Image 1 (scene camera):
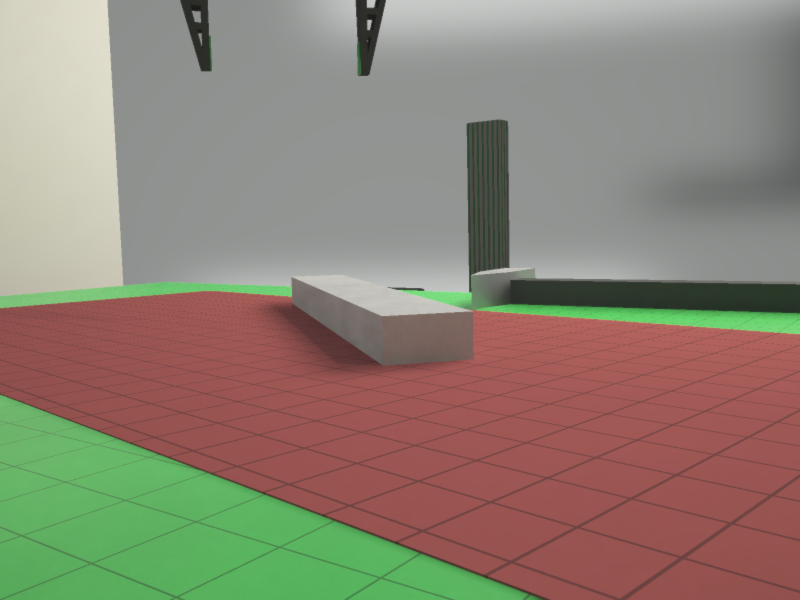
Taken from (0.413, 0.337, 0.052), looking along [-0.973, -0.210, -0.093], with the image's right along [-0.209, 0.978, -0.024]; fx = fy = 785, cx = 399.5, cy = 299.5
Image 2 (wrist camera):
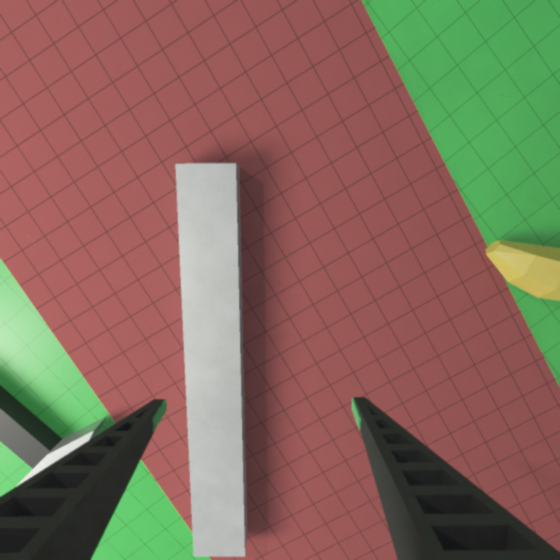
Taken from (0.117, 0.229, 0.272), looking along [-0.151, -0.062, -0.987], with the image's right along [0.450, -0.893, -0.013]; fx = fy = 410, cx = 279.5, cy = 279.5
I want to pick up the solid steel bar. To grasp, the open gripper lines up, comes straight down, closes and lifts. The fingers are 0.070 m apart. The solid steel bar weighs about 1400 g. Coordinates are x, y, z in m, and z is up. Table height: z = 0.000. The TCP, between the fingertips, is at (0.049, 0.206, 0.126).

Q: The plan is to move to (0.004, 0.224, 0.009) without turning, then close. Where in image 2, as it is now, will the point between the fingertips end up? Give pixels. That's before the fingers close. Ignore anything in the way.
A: (217, 367)

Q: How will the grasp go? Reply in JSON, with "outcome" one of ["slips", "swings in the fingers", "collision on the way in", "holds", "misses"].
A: {"outcome": "holds"}

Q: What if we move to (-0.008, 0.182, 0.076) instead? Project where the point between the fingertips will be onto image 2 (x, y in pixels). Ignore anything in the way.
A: (258, 468)

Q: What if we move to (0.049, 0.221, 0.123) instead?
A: (223, 381)
